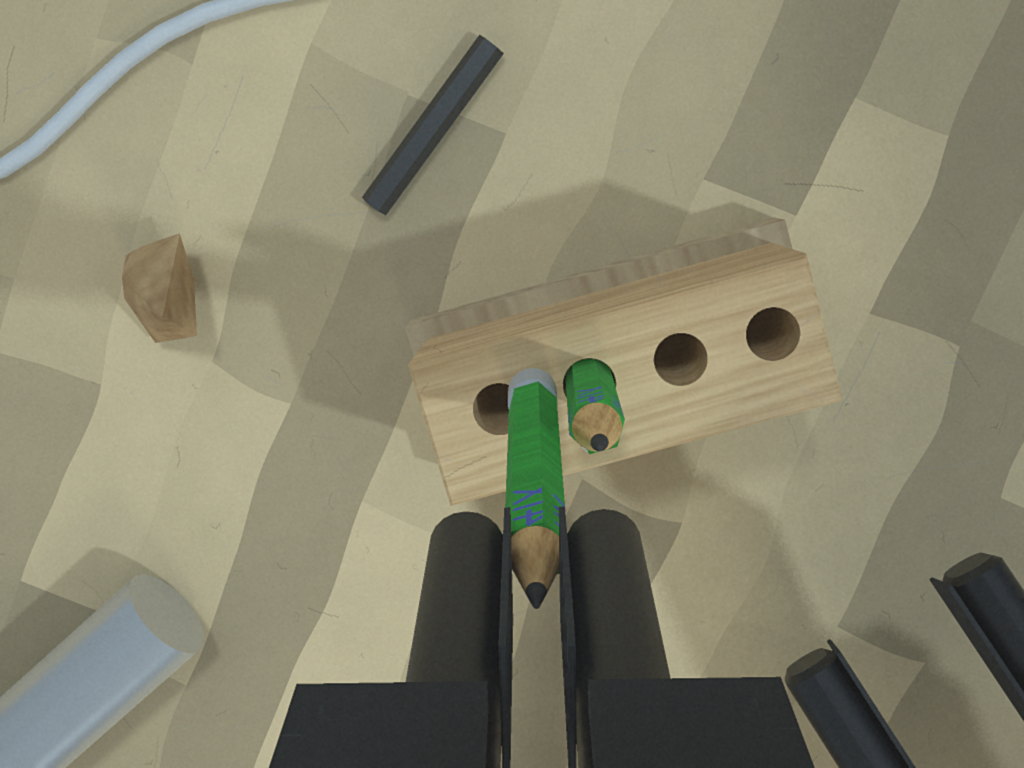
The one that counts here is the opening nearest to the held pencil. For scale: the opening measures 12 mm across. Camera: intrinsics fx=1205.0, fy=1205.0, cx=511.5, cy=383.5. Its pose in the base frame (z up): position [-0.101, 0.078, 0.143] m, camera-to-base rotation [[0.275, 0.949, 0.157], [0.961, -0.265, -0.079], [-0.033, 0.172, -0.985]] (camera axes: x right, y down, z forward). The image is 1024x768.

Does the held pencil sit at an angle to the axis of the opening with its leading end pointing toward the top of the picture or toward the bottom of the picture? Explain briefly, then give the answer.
Leading end at [532, 389]
50 mm back along its center line: [534, 475]
If it were straight, that would be at [527, 438]
The difference has a component of 37.6 px toward the bottom of the picture
At about 5.34 px/mm, that's 37.6 / 5.34 = 7.0 mm
Its back end leans asin(7.0 / 50) = 8° that way, so its leading end points toward the top of the picture
Final answer: up

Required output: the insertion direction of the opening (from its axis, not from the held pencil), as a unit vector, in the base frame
[0.00, 0.00, -1.00]

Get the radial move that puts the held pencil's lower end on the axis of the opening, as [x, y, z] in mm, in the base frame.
[2.4, -8.4, 0.0]

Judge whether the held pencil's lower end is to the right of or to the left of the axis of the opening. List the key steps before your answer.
Leading end at [532, 389], opening at [499, 409]
Gap along the axis ≈ 0.8 mm
Pushed straight in, it lands at [532, 389]
Its miss has a component of 33.1 px to the right
Scale that way ≈ 4.47 px/mm
Offset = 33.1 / 4.47 = 7.4 mm
Final answer: right

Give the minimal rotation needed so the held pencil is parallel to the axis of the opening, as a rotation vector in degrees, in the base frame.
[-1, -8, 0]

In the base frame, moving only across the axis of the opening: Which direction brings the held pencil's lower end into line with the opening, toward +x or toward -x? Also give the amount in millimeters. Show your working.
Move to the right ≈ -7.4 mm, along [0.27, 0.96, 0.00]
Move toward the bottom of the picture ≈ 4.6 mm, along [0.96, -0.27, 0.00]
x: -7.4 × 0.27 + 4.6 × 0.96 = 2.4 mm
Final answer: 2.4 mm +x

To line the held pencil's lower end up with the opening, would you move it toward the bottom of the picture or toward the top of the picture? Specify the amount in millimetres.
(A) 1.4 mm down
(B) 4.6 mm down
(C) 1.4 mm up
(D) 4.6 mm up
B

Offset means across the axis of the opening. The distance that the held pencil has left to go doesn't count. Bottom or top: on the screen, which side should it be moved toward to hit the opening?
bottom

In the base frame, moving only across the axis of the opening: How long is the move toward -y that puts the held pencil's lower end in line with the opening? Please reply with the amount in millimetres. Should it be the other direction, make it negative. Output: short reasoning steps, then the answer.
Move to the right ≈ -7.4 mm, along [0.27, 0.96, 0.00]
Move toward the bottom of the picture ≈ 4.6 mm, along [0.96, -0.27, 0.00]
y: -7.4 × 0.96 + 4.6 × -0.27 = -8.3 mm
Final answer: +8.3
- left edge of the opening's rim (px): [472, 409]
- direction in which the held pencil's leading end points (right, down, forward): [0.01, -0.31, 0.95]
